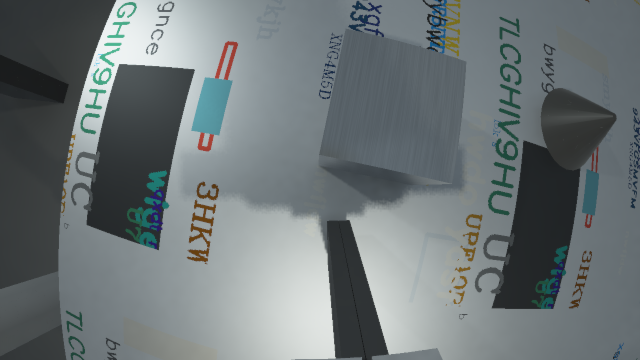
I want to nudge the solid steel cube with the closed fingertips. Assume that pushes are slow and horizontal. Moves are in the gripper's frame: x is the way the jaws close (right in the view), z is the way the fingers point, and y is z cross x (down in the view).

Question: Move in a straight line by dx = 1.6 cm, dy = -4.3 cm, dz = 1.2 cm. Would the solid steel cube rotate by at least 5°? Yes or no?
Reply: No

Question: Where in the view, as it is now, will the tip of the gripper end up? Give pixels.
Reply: (369, 149)

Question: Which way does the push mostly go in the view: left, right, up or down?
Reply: up

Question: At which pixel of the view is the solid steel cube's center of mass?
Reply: (385, 117)

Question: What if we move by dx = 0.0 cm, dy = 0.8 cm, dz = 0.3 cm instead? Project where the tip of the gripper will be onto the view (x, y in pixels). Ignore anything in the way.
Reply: (337, 252)

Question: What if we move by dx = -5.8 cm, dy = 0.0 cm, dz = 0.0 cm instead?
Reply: (221, 241)

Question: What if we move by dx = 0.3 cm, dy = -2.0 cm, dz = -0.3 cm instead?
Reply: (345, 204)

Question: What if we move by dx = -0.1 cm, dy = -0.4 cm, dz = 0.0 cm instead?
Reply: (335, 234)
